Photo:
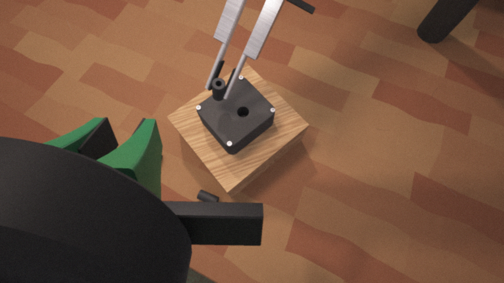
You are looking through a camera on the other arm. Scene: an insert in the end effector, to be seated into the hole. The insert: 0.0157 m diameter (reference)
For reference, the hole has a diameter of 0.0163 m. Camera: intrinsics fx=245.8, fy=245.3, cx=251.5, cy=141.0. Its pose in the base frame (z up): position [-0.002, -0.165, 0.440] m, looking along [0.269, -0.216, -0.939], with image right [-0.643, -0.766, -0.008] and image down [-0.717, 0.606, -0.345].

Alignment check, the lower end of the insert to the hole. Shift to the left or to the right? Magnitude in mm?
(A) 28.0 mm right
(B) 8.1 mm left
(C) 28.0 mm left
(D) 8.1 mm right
A
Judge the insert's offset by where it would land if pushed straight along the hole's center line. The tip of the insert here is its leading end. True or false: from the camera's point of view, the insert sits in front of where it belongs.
False
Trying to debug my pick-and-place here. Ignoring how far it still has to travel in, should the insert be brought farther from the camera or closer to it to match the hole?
Closer
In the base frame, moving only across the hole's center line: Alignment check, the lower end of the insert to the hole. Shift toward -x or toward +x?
-x
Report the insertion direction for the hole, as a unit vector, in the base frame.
[0.00, 0.00, -1.00]
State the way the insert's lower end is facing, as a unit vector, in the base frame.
[0.16, 0.06, -0.99]
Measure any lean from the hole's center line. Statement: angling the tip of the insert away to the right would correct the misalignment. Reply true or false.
true
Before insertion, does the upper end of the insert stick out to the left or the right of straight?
right
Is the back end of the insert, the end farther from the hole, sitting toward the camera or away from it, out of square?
Toward the camera
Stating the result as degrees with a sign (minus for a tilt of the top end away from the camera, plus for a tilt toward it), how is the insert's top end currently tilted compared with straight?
+6.3°
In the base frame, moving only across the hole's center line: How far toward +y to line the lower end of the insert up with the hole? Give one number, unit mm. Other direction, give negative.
-15.9
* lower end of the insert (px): [218, 95]
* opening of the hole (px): [243, 111]
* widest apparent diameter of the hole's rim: 12 px
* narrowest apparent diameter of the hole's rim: 11 px
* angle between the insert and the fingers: 47.7°
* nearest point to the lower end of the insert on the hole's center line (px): [242, 103]
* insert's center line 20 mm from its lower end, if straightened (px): [216, 86]
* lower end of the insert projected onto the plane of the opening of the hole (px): [220, 104]
